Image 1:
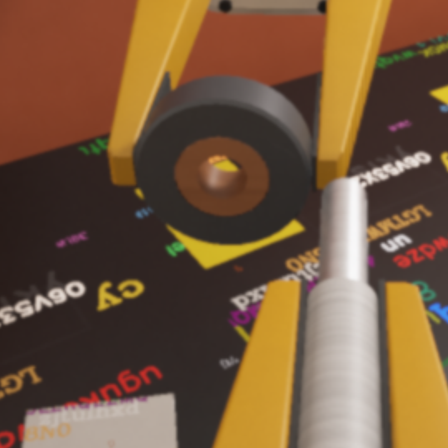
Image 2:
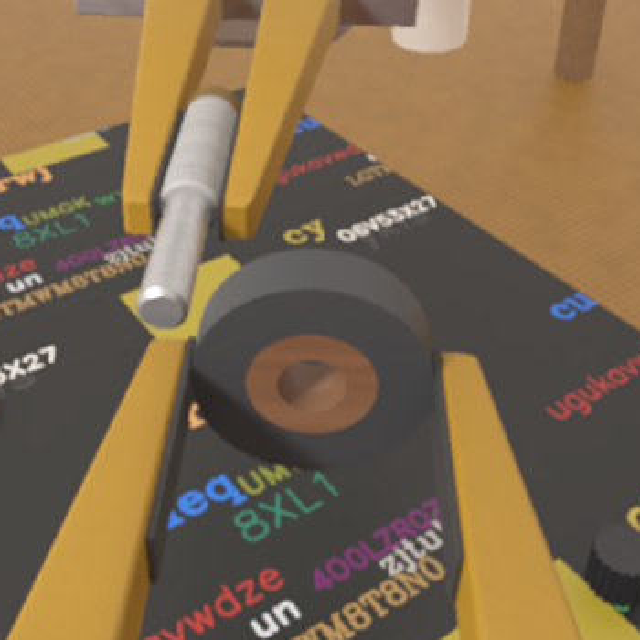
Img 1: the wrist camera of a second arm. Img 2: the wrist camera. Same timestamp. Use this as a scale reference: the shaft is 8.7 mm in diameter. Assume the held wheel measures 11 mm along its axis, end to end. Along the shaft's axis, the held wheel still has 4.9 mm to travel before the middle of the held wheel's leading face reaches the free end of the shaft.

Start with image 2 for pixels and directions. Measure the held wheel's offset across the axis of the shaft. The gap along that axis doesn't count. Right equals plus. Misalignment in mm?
25 mm
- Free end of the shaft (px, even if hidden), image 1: (344, 194)
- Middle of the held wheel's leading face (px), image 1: (222, 178)
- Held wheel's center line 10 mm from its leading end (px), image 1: (228, 152)
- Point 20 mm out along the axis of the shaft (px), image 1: (345, 141)
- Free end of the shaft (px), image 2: (161, 312)
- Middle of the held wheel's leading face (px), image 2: (313, 339)
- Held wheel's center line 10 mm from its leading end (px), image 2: (311, 383)
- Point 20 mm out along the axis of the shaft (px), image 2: (139, 398)
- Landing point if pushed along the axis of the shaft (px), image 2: (314, 320)
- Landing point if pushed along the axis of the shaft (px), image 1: (218, 191)
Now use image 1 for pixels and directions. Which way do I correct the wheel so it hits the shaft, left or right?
right
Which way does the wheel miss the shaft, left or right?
left
